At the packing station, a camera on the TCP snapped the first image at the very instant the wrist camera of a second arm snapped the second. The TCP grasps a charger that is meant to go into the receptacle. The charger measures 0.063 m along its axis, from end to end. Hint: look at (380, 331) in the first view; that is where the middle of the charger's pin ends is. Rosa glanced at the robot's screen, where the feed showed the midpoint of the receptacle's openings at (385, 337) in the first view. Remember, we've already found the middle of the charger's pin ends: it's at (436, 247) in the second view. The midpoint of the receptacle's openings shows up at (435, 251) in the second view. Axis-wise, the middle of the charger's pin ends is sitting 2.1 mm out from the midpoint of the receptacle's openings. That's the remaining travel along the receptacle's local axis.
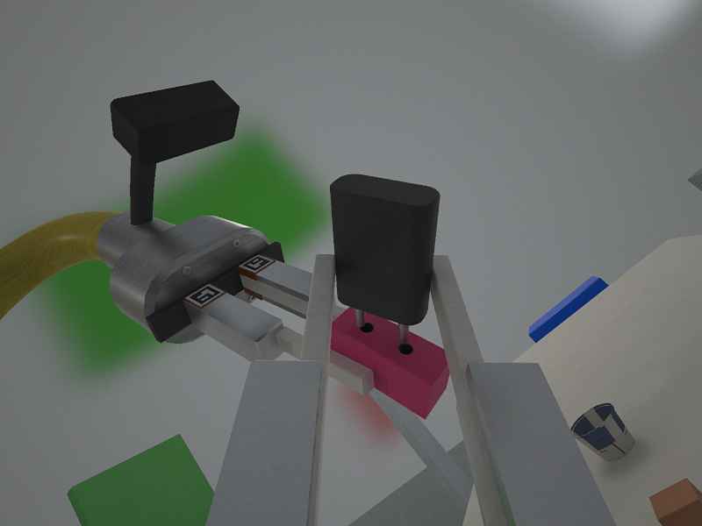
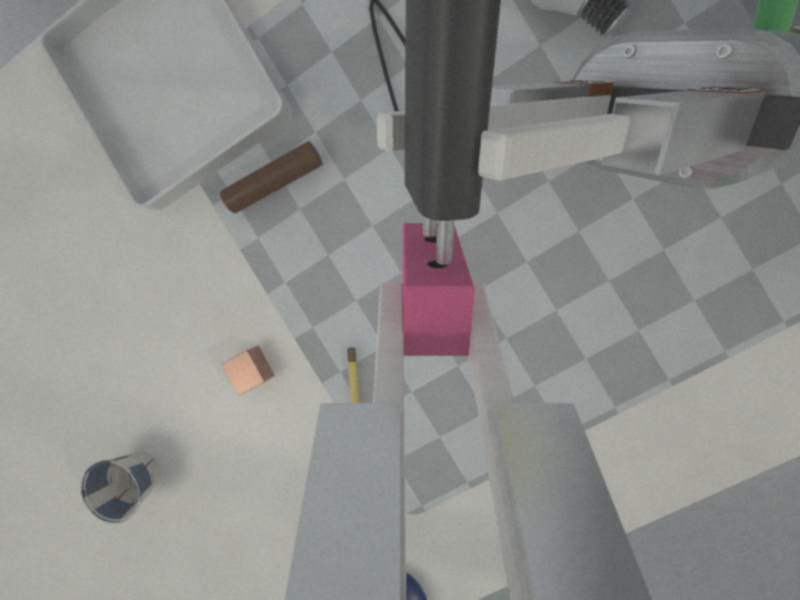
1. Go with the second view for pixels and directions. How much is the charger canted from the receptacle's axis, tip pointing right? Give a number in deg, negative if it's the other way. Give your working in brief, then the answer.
Tip at (436, 247)
50 mm back along its center line: (445, 55)
If it were straight, that would be at (444, 55)
The difference has a component of 1.0 px right
At about 4.2 px/mm, that's 1.0 / 4.2 = 0.2 mm
Its tail end leans asin(0.2 / 50) = 0° that way
=> 0
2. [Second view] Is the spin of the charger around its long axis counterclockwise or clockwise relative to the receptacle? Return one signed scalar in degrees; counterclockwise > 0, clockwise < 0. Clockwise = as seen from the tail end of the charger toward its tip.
9
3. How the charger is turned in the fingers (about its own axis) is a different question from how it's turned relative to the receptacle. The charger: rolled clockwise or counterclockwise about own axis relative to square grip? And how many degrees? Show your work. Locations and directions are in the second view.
Across its tip, its midline runs from (429, 248) to (443, 247)
Square in the fingers, that would run from (430, 249) to (441, 245)
So it's rolled about 28° clockwise
=> clockwise, 28 degrees
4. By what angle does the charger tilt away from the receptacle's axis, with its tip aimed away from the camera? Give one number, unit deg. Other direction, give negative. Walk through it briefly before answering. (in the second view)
If it were straight, the charger would be seen about 67° from end-on
It's seen about 65° from end-on
Its tail end leans 67 - 65 = 2° closer to the camera, so its tip points farther from the camera
=> 2
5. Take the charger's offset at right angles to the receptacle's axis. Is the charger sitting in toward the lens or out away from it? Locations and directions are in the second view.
in
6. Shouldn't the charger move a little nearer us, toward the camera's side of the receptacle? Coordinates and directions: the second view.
No
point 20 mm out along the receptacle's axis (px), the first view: (388, 301)
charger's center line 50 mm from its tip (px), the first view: (382, 223)
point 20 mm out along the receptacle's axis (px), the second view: (437, 185)
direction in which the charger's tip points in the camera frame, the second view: [0.00, 0.85, 0.53]
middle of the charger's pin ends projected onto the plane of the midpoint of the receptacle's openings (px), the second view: (435, 254)
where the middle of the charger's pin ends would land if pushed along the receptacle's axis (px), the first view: (380, 335)
